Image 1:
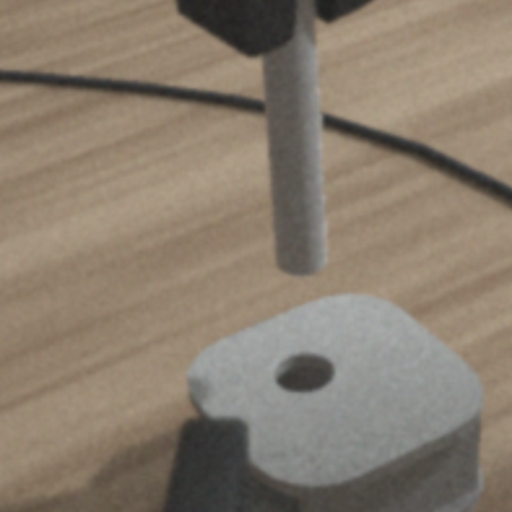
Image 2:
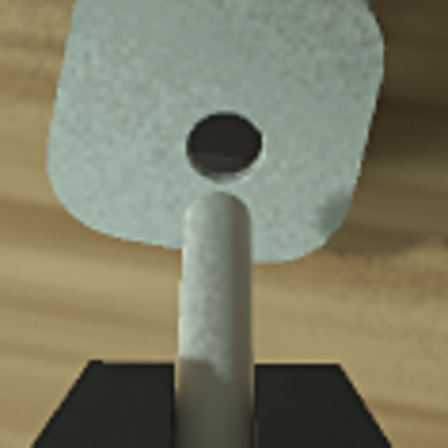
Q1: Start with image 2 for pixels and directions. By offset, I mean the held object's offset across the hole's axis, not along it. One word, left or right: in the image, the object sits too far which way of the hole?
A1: left
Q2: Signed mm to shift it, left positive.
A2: -0.6 mm
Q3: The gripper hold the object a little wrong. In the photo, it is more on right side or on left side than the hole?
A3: Left side
